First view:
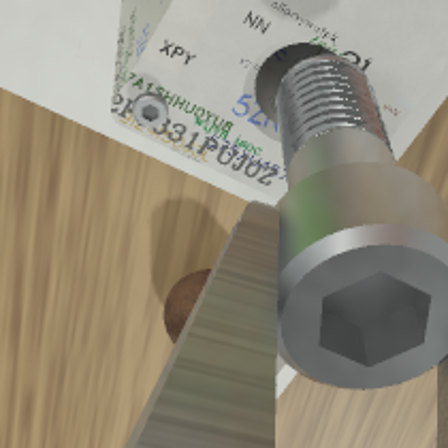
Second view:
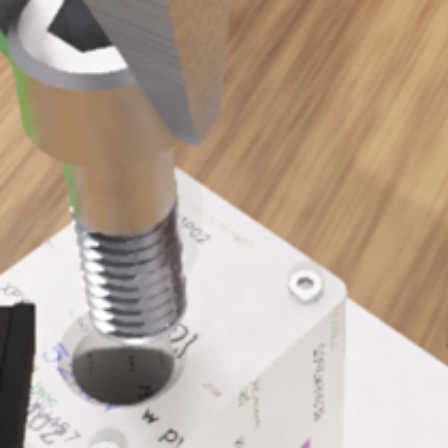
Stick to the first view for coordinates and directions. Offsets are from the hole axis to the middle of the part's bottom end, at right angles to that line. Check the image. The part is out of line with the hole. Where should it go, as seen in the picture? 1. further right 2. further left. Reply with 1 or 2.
2

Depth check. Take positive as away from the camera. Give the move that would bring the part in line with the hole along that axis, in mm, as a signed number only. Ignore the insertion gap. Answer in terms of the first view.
+2.5

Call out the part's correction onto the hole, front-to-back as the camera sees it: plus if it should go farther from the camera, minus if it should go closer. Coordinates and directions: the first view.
+2.5 mm
